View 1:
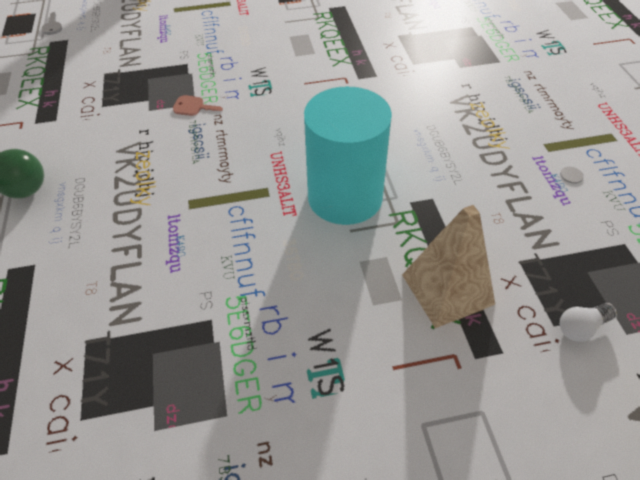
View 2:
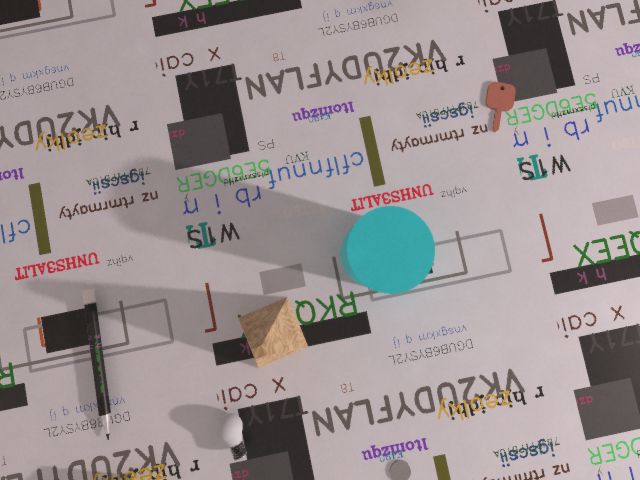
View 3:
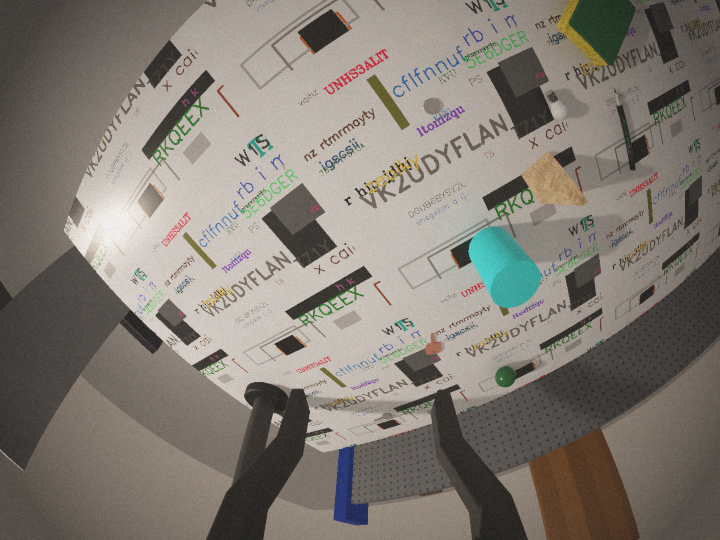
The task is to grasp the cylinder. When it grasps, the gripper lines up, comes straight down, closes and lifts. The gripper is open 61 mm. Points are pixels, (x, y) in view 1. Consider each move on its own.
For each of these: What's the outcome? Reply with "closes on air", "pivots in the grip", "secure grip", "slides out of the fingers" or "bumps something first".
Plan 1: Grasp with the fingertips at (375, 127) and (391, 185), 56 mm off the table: bumps something first
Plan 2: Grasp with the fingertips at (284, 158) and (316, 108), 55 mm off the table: slides out of the fingers
